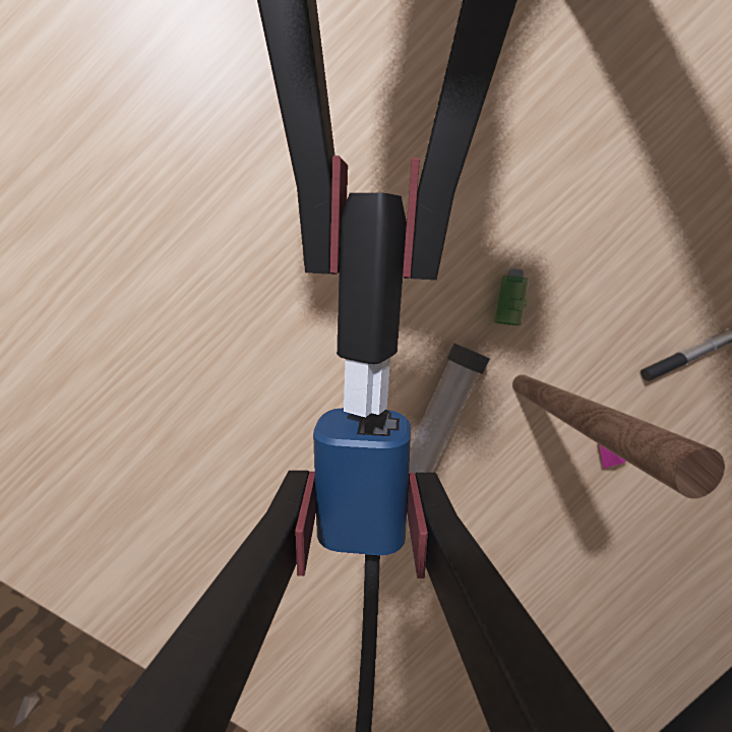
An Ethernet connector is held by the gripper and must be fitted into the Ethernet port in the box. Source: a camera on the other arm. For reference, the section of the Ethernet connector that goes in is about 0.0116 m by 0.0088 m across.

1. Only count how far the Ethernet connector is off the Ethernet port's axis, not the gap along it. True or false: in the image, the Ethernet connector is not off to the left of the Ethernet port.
False

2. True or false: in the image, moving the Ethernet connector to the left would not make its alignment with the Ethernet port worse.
False

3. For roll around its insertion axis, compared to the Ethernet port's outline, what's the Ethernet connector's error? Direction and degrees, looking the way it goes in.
Clockwise 22.6°

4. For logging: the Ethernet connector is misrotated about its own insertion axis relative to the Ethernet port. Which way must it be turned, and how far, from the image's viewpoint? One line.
counterclockwise 22.6 degrees

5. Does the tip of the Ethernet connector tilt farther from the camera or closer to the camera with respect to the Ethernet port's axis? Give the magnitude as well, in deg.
closer, 1.5°

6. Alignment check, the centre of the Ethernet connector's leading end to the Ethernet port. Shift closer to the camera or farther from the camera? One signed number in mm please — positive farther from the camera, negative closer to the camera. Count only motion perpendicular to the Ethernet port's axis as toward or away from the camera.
-3

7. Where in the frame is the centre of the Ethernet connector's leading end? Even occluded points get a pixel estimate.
[364, 407]

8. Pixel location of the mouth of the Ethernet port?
[375, 423]

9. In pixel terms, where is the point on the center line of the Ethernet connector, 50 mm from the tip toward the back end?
[374, 213]

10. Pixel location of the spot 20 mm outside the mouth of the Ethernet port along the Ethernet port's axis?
[376, 352]

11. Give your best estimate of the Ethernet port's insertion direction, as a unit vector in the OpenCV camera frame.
[0.00, 0.94, 0.33]

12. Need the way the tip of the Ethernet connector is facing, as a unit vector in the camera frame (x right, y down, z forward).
[-0.04, 0.95, 0.31]

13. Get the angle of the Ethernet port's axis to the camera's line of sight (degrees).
62.6°

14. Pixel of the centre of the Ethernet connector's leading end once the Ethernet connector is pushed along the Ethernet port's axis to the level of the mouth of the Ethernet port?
[364, 417]
